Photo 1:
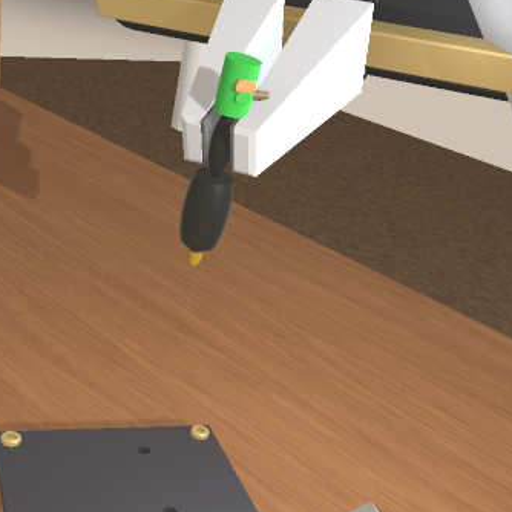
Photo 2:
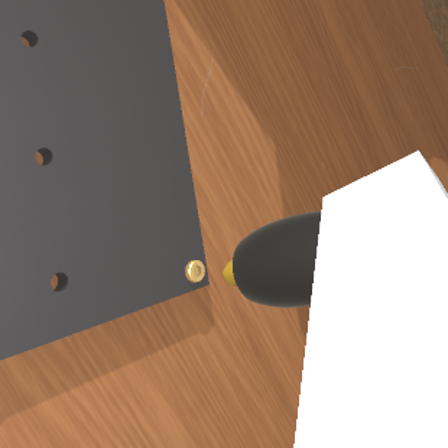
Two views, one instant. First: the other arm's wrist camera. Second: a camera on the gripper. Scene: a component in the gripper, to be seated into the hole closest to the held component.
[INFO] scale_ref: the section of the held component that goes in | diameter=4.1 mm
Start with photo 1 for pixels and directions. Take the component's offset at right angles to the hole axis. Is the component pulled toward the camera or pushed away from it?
pulled
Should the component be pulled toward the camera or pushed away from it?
pushed
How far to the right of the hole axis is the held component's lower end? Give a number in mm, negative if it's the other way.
4.6
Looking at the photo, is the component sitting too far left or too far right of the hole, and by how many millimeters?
Too far right, 4.6 mm
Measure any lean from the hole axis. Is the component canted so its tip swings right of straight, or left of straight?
Left
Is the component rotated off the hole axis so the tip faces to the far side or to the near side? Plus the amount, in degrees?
Far side, 7°
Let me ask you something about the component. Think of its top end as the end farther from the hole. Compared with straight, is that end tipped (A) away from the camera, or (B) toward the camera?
B
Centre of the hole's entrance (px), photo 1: (143, 449)
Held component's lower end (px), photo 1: (192, 263)
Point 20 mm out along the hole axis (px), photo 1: (152, 399)
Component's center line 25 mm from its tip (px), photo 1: (214, 176)
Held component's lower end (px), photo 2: (228, 274)
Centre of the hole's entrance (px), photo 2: (59, 282)
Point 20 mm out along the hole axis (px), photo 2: (101, 282)
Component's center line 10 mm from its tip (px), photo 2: (271, 265)
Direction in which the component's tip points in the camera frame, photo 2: [-0.67, 0.34, 0.66]
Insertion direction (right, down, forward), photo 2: [-0.71, 0.22, 0.67]
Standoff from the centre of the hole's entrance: 66.4 mm
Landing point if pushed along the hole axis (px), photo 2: (43, 275)
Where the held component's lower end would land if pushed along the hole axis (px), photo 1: (156, 453)
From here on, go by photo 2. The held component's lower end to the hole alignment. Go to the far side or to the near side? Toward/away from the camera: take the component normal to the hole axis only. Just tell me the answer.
Far side
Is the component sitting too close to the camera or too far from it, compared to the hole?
Too close
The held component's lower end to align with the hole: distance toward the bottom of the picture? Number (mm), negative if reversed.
1.5
